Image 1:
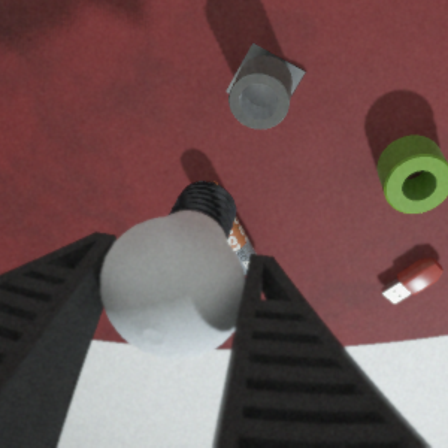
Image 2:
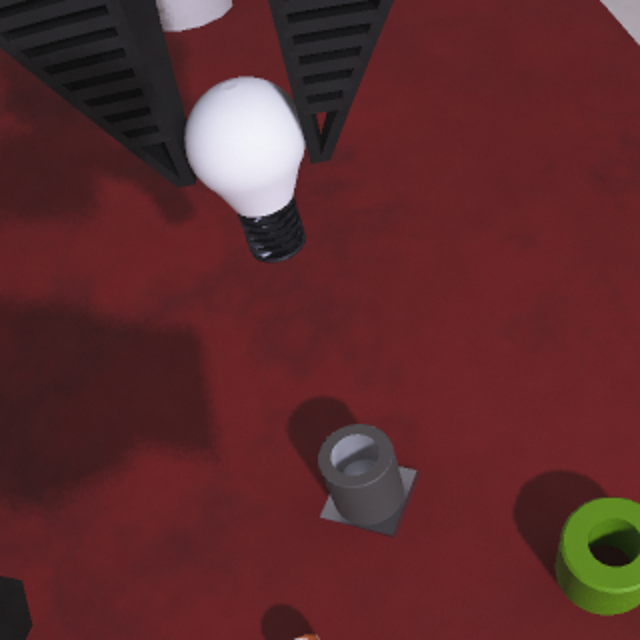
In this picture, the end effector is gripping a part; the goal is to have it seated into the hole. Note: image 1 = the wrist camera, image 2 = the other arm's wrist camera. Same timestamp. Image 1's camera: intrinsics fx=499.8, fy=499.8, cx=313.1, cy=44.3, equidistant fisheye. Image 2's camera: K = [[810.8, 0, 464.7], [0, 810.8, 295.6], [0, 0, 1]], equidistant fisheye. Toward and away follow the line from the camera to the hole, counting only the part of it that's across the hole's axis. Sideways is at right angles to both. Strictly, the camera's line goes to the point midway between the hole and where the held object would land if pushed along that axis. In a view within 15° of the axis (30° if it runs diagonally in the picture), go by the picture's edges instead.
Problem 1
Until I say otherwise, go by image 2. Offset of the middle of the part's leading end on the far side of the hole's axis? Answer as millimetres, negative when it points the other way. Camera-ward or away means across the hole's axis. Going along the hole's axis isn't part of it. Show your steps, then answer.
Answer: Image 2: leading end at (278, 245), hole at (355, 454)
Image 1: leading end at (207, 205), hole at (258, 101)
Let g be the gap along the axis, d the offset away from image 2's camera, and s the offset to the right in image 2
s ≈ -1.9 mm
In image 2 it looks 52.0 mm out along the axis: 0.58 g + 0.81 d + 0.01 s = 52.0
In image 1 it looks 26.6 mm out along the axis: 0.38 g - 0.84 d - 0.39 s = 26.6
Solving: g = 81.3 mm, d = 6.0 mm
Answer: 6.0
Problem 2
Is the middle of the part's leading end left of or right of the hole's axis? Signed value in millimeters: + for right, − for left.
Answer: -1.9
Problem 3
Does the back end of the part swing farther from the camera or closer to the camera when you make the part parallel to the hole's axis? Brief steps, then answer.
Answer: If it were straight, the part would be seen about 51° from end-on
It's seen about 53° from end-on
Its back end leans 53 - 51 = 2° farther from the camera, so its leading end points closer to the camera
Answer: Closer
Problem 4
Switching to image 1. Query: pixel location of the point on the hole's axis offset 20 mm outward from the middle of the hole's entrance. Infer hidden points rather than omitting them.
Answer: (252, 122)
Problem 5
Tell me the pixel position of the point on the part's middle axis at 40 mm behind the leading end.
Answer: (158, 324)
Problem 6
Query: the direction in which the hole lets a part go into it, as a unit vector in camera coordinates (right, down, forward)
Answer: [0.01, -0.25, 0.97]
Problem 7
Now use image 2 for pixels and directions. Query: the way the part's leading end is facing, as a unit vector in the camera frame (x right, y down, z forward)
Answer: [0.10, 0.72, 0.68]
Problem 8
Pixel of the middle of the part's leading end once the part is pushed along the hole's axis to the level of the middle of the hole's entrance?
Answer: (344, 441)
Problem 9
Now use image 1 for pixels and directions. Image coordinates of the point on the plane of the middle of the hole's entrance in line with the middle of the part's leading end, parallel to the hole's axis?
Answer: (251, 88)
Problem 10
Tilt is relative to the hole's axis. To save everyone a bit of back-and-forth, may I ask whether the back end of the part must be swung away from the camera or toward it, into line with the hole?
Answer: Away
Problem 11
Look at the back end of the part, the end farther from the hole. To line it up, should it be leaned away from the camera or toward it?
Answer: Away
